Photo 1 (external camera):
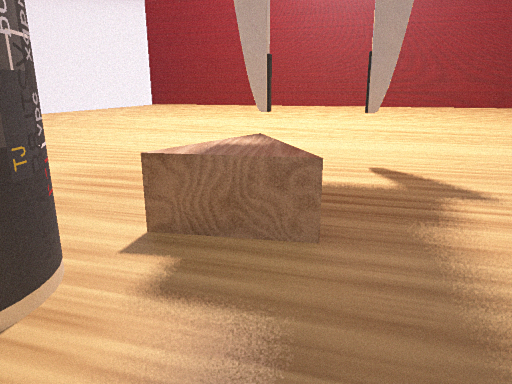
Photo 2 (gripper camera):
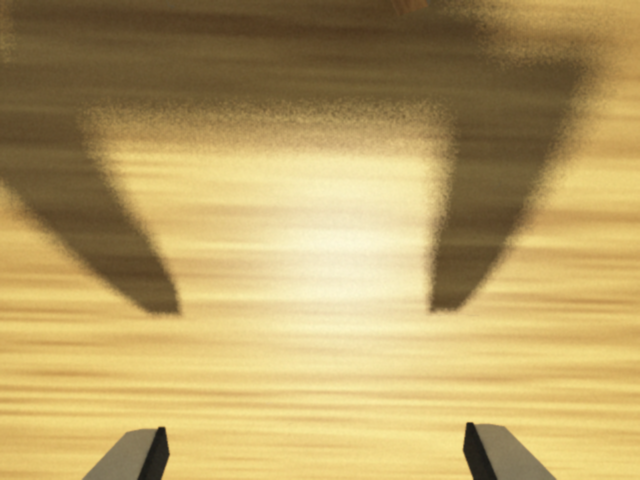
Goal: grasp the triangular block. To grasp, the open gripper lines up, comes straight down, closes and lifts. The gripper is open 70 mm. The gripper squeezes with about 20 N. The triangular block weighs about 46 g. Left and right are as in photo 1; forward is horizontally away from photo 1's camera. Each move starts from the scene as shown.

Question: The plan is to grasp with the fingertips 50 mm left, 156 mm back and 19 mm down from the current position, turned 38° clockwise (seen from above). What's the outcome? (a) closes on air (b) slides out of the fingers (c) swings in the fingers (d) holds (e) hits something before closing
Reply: e

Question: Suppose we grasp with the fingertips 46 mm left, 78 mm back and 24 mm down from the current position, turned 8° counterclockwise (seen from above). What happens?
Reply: The fingers miss it, and close on air.
